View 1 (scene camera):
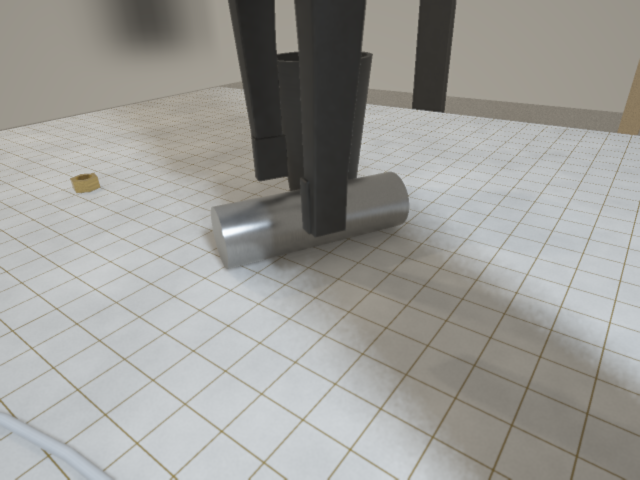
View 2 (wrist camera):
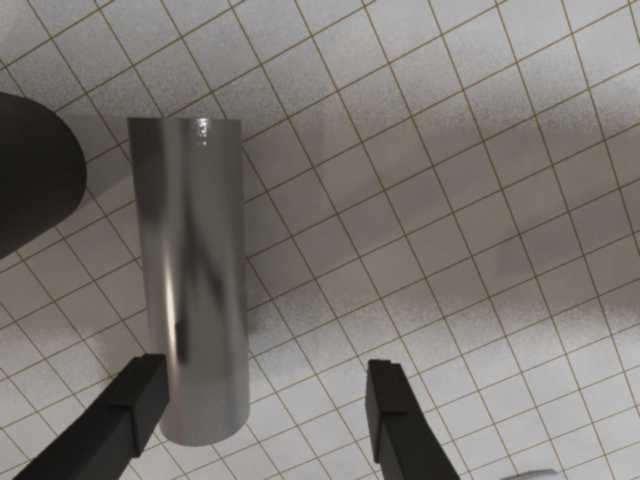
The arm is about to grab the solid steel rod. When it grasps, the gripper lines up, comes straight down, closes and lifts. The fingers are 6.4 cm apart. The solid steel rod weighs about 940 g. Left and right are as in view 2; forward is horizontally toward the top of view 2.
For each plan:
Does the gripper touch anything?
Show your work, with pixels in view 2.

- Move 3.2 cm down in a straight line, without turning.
Path of the gripper's tip: (267, 380) to (277, 331)
Height above the table: 4.6 cm to 1.4 cm
After 1.0 cm, a finger hits the solid steel rod at (177, 362).
Answer: Yes.
